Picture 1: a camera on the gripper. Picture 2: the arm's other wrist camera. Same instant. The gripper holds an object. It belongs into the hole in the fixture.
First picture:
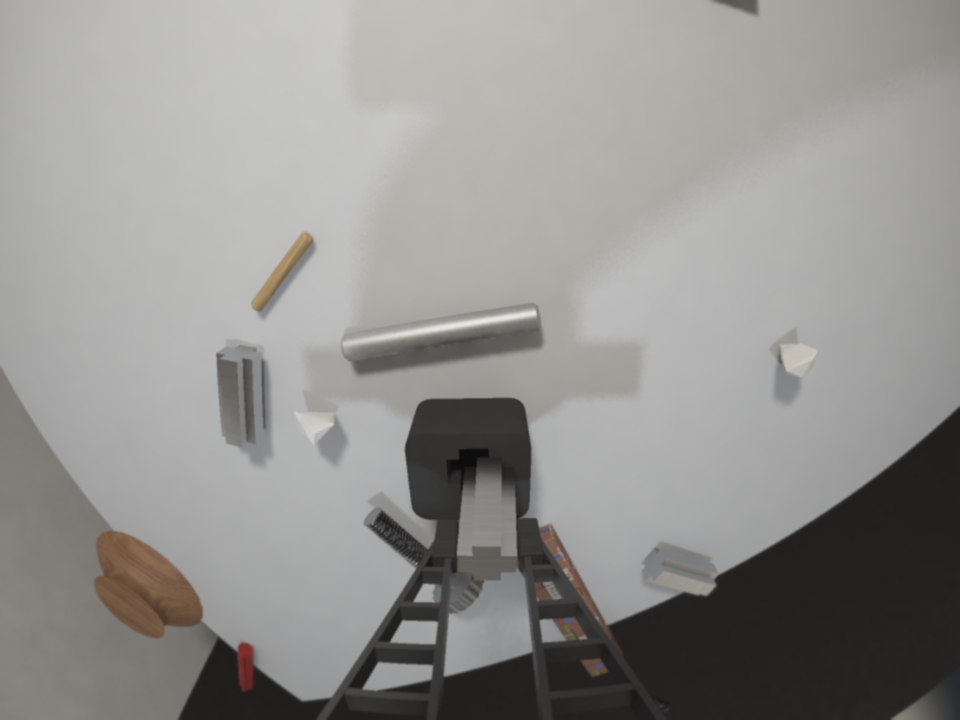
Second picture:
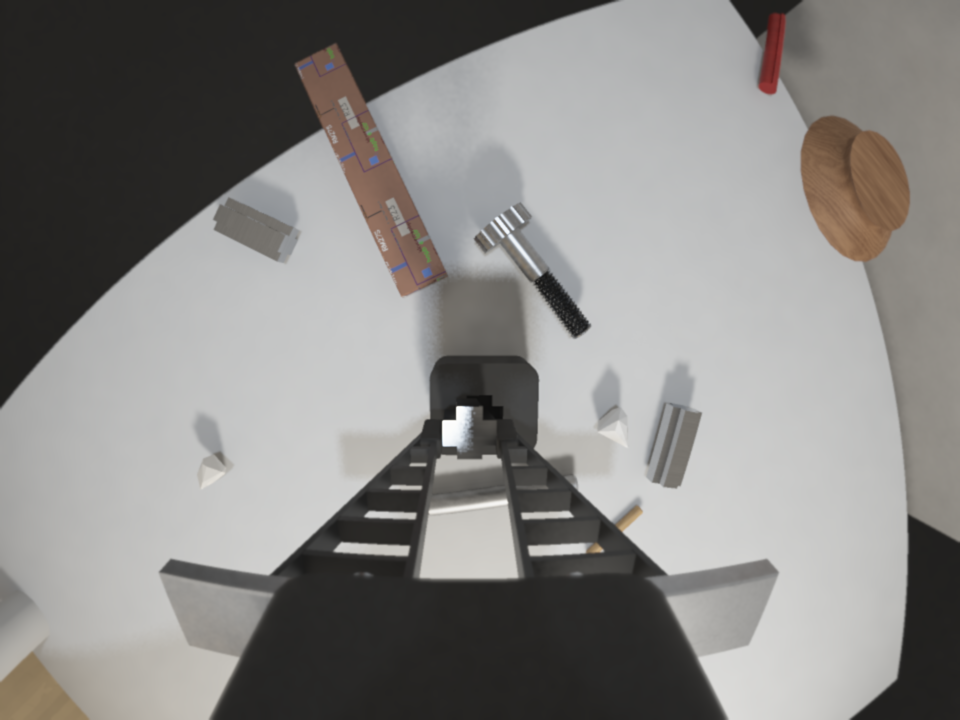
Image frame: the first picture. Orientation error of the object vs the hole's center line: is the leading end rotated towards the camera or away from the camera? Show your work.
If it were straight, the object would be seen about 35° from end-on
It's seen about 42° from end-on
Its tail end leans 42 - 35 = 7° away from the camera, so its leading end points towards the camera
=> Towards
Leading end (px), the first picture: [489, 475]
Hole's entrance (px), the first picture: [474, 471]
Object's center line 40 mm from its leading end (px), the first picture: [487, 557]
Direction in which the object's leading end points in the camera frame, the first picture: [0.05, -0.48, 0.87]
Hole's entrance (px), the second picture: [479, 418]
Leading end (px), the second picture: [466, 419]
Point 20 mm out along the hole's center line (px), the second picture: [481, 430]
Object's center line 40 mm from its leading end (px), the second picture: [469, 432]
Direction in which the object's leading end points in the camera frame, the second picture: [-0.04, 0.00, 1.00]
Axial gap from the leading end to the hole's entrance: 2.5 mm
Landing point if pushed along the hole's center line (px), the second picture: [466, 418]
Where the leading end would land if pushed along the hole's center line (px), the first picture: [489, 472]

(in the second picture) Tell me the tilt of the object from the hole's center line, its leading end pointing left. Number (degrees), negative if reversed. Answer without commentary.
1

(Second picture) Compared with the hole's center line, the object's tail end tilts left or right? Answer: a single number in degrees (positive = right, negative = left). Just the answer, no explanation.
1
